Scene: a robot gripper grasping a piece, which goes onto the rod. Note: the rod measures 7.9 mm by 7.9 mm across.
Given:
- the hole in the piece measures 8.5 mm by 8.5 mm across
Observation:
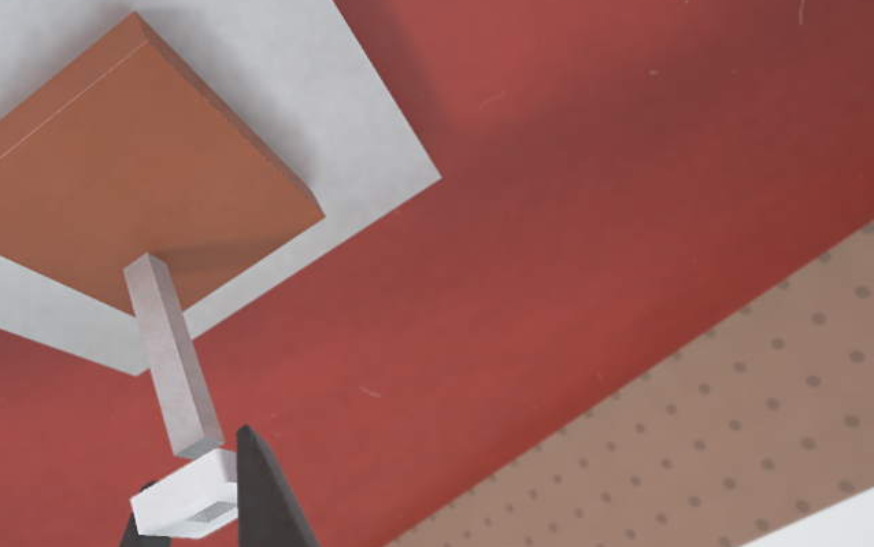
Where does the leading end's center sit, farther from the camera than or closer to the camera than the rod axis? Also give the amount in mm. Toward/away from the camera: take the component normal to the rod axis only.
Farther, 1 mm
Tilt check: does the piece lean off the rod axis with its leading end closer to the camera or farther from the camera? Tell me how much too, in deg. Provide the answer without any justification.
0.0°
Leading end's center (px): (202, 478)
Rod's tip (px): (200, 448)
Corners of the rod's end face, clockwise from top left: (174, 455), (204, 437), (225, 442), (195, 460)
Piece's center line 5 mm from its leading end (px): (210, 503)
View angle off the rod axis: 69.7°
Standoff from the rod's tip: 6 mm
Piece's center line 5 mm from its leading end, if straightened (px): (210, 503)
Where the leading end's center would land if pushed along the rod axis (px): (194, 452)
